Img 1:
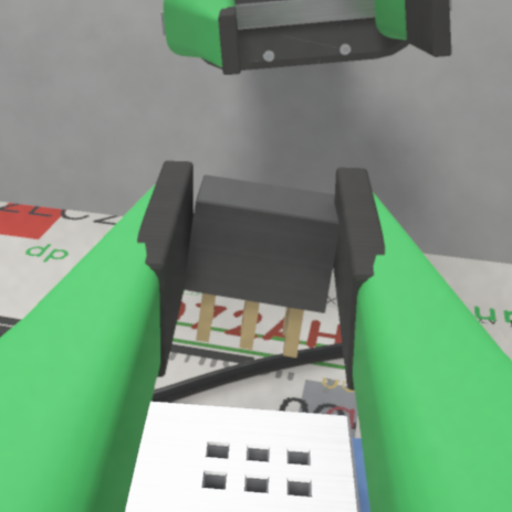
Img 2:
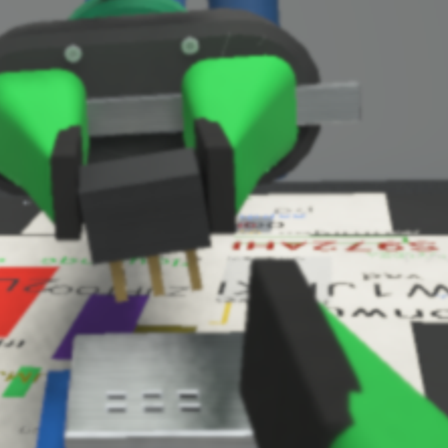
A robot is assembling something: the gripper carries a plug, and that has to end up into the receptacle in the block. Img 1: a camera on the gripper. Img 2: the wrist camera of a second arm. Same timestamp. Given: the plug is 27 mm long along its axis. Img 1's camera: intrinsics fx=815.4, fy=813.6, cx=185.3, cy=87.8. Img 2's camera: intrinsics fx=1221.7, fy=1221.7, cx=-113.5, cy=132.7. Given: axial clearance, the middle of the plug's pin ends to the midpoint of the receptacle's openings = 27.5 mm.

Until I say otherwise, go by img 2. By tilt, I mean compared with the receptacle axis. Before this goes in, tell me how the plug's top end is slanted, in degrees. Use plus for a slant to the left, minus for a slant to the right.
+7°
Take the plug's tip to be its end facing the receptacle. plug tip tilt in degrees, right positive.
7
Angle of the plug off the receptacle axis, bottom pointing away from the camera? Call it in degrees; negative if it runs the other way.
8
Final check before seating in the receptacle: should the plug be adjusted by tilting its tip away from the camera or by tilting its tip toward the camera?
It should be adjusted by tilting its tip 8° toward the camera.
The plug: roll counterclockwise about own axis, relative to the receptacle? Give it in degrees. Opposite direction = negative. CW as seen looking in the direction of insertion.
0
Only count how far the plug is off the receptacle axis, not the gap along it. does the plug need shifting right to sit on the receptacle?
no
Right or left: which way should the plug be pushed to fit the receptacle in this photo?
It should be pushed to the left.
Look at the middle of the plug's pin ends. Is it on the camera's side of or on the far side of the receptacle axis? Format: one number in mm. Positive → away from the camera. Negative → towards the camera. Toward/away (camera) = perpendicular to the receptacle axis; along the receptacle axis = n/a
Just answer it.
-3
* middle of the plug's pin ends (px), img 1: (246, 335)
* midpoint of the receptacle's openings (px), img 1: (257, 467)
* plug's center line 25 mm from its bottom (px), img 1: (266, 209)
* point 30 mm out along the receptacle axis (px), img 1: (260, 333)
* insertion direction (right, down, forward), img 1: [0.01, 0.96, 0.29]
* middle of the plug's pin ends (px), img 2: (158, 285)
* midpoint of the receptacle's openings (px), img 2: (152, 401)
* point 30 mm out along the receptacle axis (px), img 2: (145, 271)
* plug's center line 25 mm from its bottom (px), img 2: (138, 179)
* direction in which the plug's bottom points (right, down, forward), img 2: [0.22, 0.94, 0.26]
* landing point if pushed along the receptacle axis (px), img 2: (164, 405)
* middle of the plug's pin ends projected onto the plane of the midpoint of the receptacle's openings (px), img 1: (244, 456)
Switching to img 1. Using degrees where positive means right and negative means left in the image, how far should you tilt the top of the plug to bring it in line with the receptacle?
-7°
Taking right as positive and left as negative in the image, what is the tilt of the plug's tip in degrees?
-7°
